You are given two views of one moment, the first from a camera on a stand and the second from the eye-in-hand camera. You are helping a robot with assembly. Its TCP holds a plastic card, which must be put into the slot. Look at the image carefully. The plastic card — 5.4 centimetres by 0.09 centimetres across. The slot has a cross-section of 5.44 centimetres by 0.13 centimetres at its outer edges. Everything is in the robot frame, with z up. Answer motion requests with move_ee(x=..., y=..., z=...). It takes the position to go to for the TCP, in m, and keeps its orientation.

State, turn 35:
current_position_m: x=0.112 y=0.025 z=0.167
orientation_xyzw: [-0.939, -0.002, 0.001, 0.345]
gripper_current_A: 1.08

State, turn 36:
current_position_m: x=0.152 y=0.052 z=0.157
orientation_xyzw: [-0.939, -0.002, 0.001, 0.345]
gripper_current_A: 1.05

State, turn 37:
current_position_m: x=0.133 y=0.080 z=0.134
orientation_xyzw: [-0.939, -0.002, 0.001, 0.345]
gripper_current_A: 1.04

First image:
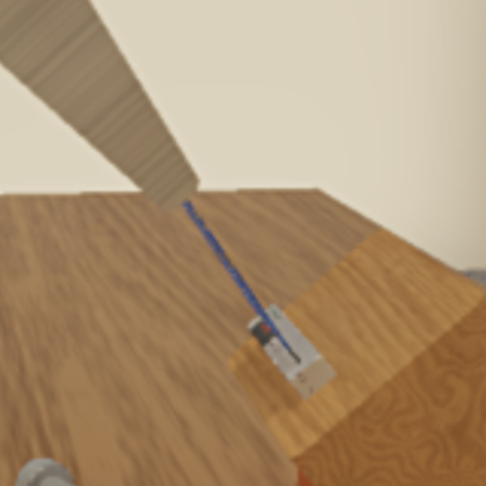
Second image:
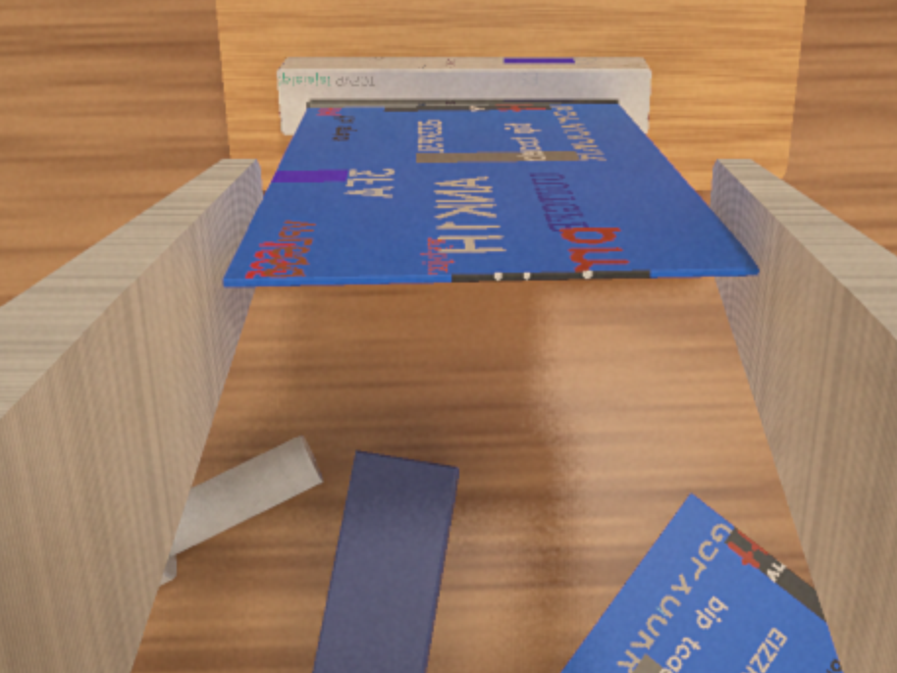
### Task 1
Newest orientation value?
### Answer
[-0.939, -0.002, 0.001, 0.345]
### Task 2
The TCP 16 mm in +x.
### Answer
move_ee(x=0.149, y=0.080, z=0.134)
